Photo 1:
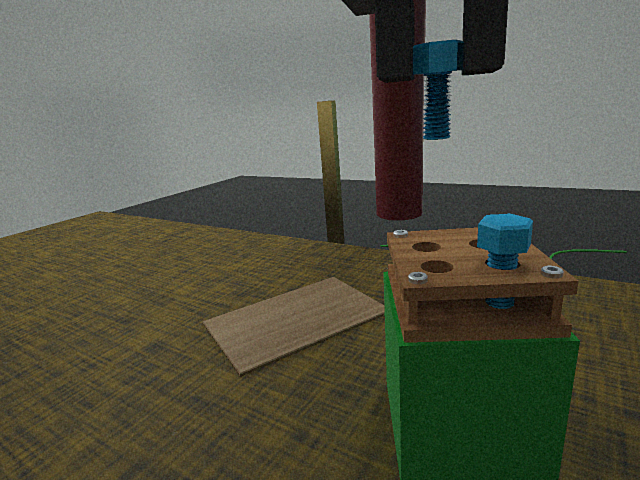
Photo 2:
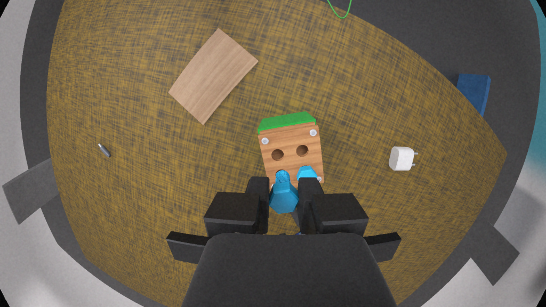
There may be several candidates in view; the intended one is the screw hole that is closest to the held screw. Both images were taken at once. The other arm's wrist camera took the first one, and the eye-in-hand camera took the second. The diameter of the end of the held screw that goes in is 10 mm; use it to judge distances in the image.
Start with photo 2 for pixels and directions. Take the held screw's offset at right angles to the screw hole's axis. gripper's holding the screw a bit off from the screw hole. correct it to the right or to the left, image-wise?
to the left
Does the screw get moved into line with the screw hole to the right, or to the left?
left
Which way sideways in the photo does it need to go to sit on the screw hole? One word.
left
